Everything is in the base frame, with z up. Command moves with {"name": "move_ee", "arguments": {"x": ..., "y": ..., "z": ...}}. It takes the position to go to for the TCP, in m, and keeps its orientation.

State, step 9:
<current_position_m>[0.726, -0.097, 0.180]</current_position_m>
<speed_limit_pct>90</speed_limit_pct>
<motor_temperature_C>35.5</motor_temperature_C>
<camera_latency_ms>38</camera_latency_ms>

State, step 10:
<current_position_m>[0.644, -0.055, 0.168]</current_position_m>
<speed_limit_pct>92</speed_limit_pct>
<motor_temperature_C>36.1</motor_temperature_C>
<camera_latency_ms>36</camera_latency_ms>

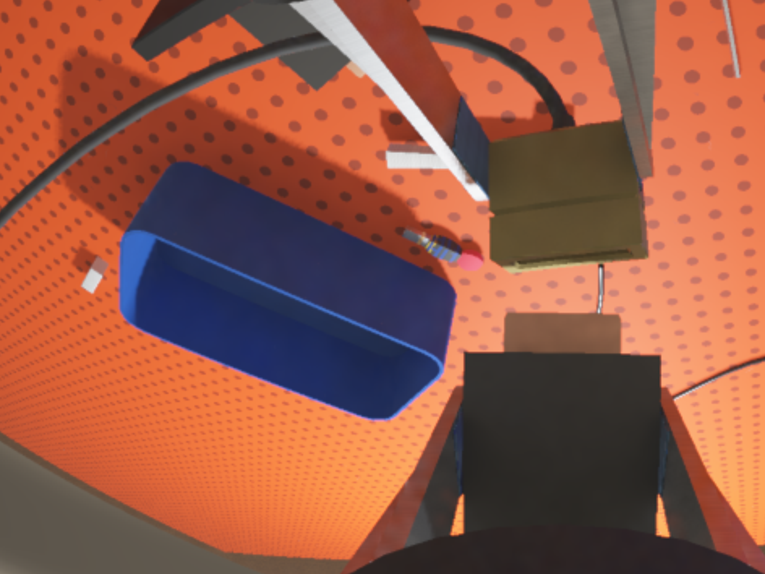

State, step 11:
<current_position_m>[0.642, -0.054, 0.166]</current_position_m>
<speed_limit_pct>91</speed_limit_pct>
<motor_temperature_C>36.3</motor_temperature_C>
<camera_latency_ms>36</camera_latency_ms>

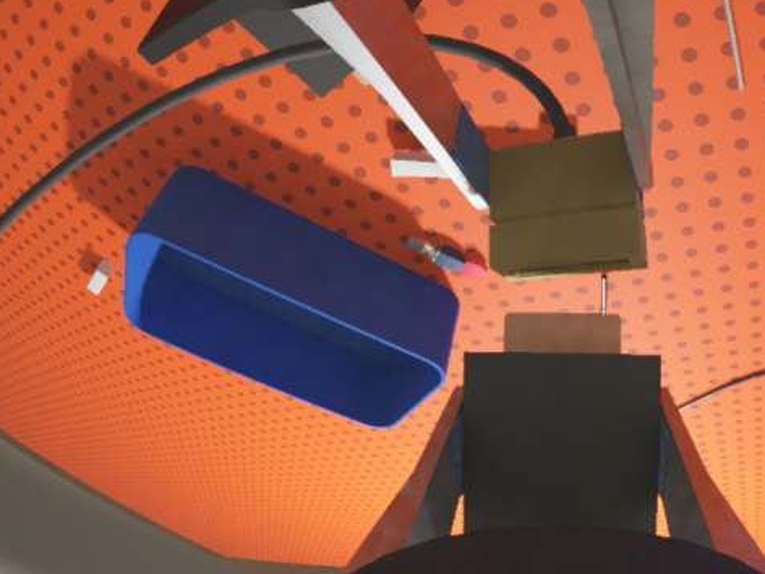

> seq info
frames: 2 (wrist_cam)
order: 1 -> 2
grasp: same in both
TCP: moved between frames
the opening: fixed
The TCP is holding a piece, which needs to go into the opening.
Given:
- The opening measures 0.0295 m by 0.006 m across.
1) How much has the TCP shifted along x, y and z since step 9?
[-0.084, 0.043, -0.014]
